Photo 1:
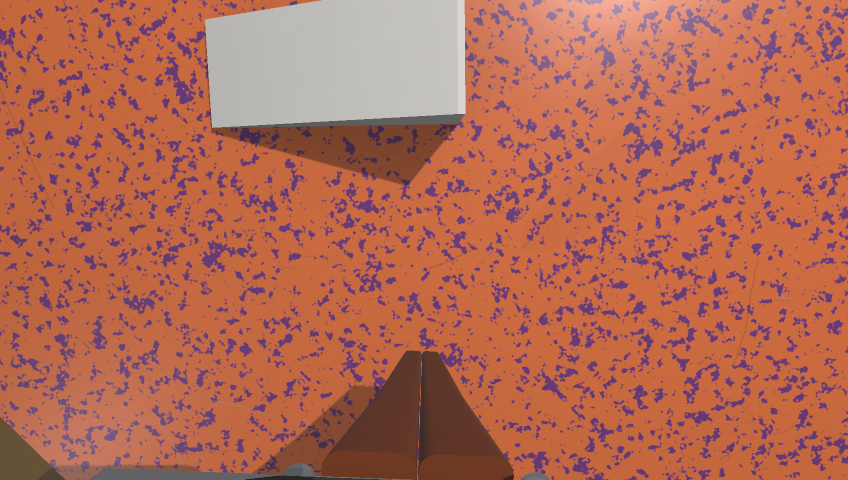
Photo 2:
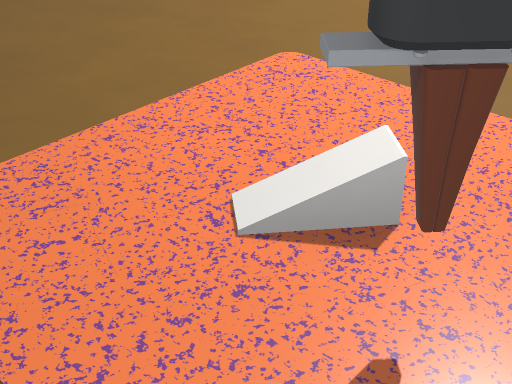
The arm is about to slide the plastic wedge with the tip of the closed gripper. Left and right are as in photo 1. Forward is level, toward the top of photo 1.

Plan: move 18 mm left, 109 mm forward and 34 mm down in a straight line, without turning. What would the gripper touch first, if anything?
The plastic wedge
